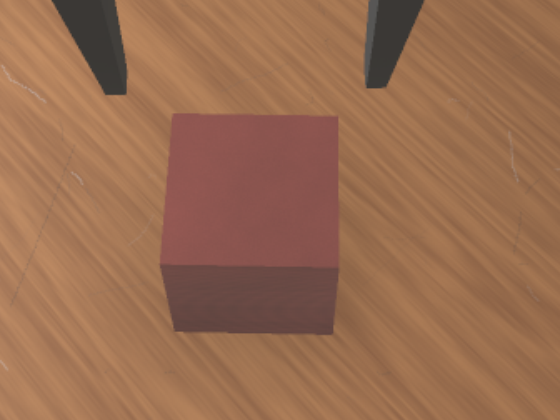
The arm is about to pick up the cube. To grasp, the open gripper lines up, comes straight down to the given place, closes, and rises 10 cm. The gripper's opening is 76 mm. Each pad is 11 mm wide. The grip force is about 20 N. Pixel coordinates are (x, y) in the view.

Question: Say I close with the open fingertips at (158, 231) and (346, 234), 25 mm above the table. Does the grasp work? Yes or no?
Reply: Yes
